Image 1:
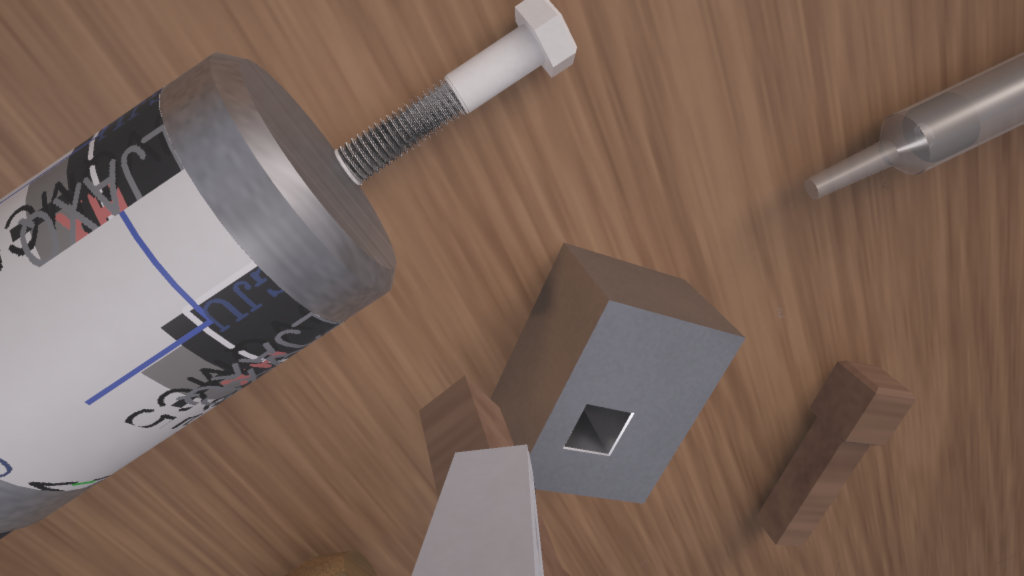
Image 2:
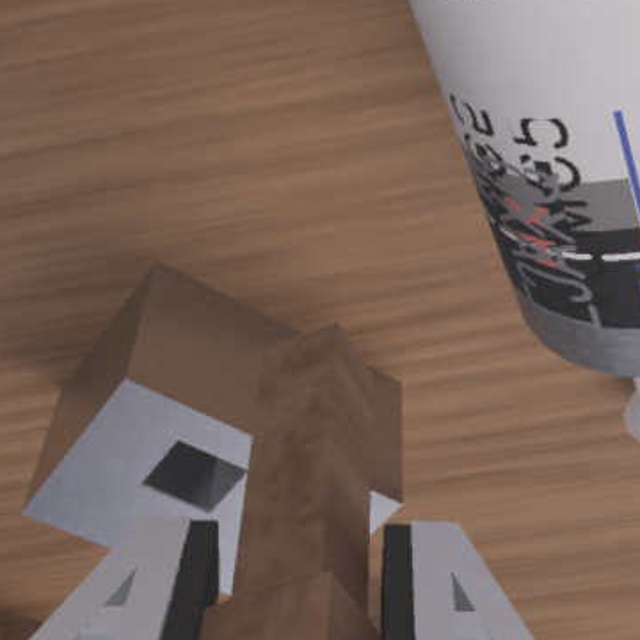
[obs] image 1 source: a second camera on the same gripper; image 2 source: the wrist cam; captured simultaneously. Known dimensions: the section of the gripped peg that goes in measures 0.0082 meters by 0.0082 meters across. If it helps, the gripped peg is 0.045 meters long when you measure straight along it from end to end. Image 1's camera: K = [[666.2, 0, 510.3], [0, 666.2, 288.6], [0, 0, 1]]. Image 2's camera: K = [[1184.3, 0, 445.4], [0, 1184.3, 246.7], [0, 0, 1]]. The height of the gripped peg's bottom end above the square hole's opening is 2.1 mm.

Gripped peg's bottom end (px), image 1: (459, 408)
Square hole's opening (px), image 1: (598, 430)
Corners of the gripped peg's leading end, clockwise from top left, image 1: (418, 409), (464, 374), (499, 406), (454, 440)
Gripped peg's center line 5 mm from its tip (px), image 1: (466, 431)
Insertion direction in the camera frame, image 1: [-0.25, -0.47, 0.85]
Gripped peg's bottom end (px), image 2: (319, 360)
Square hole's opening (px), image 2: (193, 477)
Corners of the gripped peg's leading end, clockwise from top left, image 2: (264, 345), (338, 319), (373, 374), (302, 398)
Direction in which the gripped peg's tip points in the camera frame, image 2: [-0.03, -0.61, 0.79]
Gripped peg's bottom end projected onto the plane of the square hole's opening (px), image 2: (320, 346)
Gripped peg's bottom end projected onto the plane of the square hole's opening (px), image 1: (456, 399)
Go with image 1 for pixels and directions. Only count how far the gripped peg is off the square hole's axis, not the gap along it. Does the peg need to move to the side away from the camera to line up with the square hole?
Yes
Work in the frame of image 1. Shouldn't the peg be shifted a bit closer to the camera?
No
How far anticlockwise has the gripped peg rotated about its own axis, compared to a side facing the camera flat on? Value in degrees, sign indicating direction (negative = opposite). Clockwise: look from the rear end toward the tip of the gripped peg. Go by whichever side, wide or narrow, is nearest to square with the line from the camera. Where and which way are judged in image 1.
25
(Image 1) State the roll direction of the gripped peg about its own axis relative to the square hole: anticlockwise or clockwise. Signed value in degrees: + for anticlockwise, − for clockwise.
-31
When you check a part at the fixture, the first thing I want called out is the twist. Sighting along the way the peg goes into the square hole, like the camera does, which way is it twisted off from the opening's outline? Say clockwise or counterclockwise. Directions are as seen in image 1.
clockwise
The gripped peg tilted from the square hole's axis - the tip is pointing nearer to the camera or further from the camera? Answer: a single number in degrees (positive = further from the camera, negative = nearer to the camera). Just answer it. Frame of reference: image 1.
0
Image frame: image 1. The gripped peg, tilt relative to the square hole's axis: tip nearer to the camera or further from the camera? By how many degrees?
0°
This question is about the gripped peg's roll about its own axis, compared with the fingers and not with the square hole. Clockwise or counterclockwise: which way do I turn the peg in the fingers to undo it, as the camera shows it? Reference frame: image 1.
clockwise
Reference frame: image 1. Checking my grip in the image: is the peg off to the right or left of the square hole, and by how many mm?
Left, 17.6 mm
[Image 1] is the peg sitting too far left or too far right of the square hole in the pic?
too far left
